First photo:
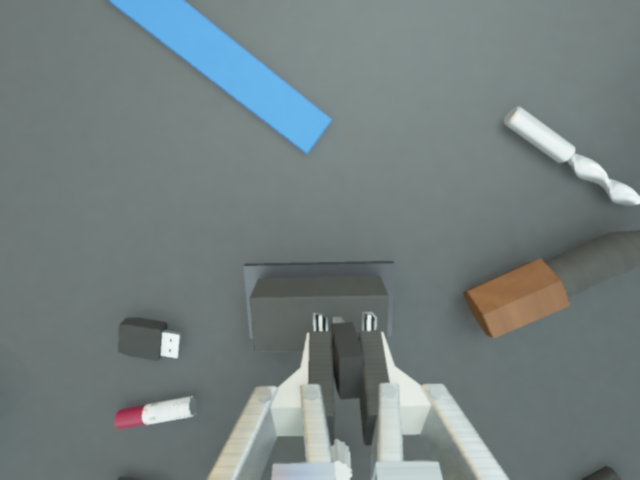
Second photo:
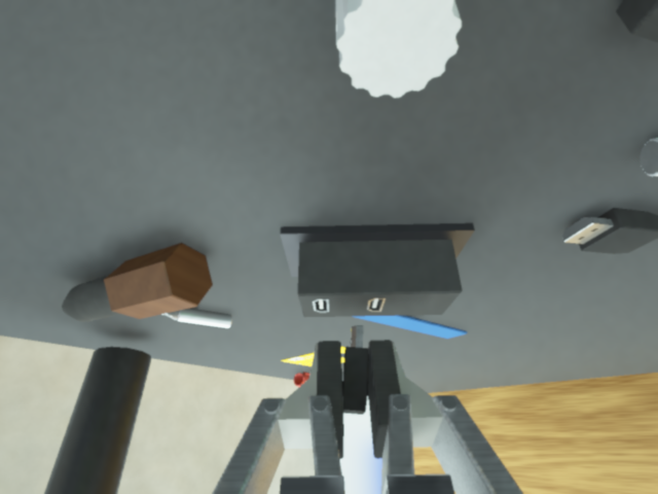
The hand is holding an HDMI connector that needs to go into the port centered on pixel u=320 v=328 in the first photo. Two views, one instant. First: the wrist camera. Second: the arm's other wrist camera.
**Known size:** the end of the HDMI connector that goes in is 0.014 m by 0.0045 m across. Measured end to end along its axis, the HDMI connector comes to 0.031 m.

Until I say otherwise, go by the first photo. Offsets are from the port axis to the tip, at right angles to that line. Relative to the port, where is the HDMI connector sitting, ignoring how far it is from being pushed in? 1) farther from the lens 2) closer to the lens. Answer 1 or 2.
2
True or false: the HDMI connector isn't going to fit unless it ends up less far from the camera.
False
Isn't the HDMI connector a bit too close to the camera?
Yes
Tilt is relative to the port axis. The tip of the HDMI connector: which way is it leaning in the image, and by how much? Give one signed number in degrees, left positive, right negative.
5.0°
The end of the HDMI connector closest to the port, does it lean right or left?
It leans left.
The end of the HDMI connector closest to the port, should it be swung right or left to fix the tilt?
It should be swung right.
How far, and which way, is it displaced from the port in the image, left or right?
8 mm right
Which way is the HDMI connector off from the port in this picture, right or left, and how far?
Right, 8 mm
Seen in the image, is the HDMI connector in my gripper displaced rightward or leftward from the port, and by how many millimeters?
Rightward, 8 mm
